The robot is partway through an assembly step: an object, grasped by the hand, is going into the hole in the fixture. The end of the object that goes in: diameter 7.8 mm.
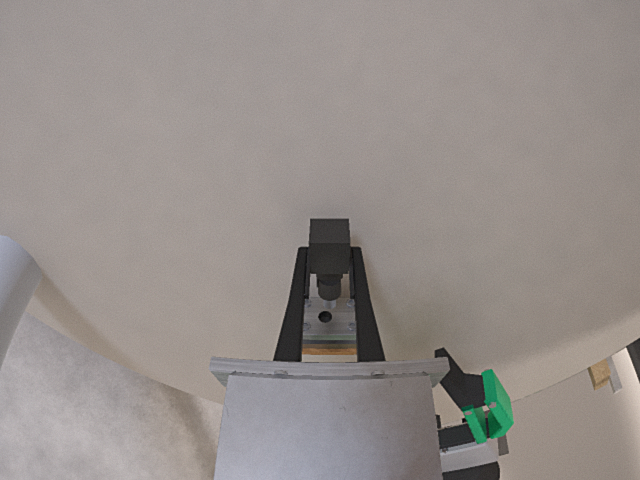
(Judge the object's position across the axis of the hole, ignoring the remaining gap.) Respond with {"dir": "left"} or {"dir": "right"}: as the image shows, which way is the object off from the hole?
{"dir": "right"}
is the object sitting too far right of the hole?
yes
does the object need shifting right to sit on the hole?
no
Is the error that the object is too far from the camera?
Yes
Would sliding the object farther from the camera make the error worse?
Yes
